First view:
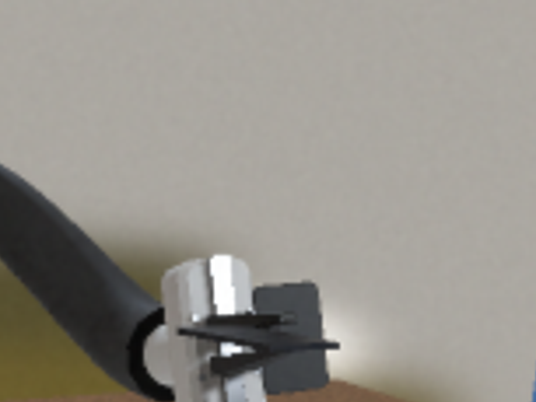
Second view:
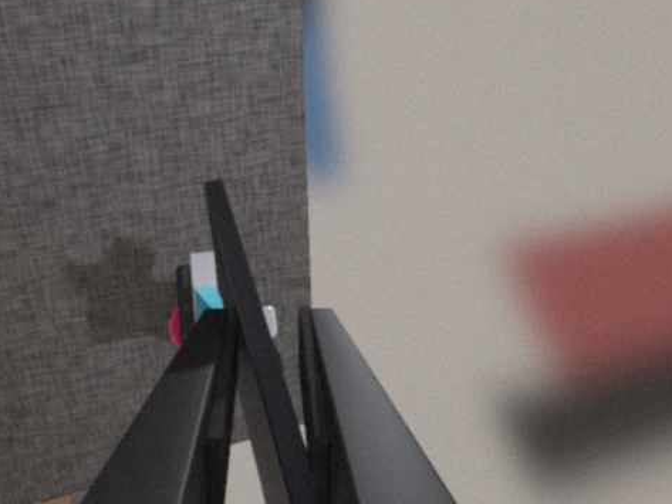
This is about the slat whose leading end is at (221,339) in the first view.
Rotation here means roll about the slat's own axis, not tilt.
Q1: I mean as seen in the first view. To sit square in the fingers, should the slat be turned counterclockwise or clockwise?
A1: counterclockwise
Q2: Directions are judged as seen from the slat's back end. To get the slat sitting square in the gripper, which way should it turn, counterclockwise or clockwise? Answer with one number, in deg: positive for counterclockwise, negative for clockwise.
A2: -16
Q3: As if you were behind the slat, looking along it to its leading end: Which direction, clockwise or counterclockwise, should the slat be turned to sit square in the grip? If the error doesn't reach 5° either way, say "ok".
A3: clockwise
